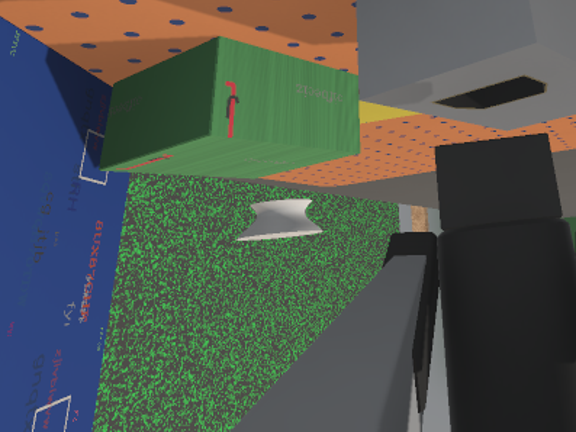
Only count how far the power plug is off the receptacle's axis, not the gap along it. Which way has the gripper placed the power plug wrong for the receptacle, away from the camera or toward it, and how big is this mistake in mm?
Toward the camera, 3.5 mm.
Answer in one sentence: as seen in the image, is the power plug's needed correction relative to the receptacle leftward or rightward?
Its needed correction is rightward.
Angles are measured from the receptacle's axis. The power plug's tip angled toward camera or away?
away
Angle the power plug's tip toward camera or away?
toward
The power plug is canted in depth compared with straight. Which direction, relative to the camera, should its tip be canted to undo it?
Toward the camera
